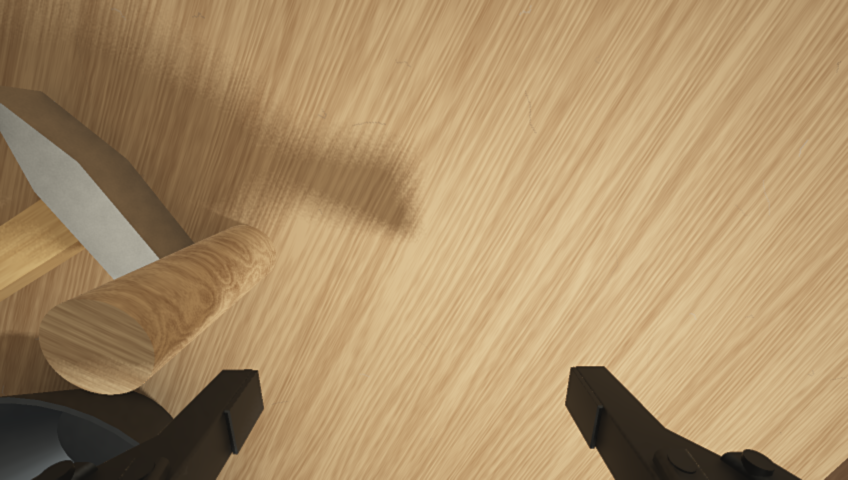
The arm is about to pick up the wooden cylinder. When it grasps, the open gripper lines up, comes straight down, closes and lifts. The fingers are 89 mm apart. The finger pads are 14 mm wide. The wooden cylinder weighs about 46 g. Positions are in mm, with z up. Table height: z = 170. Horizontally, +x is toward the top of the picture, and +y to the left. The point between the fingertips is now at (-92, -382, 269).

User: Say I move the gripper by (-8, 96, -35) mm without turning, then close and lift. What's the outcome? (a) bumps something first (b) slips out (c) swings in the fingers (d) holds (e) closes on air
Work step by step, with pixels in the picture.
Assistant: Open fingertips: (58, 346) and (287, 344)
Their height above the table: 64 mm
Way in: clear.
The fingers overlap it by 27 mm from their tips.
They meet a corner or a slope.
That's too steep for friction to hold.
Answer: b
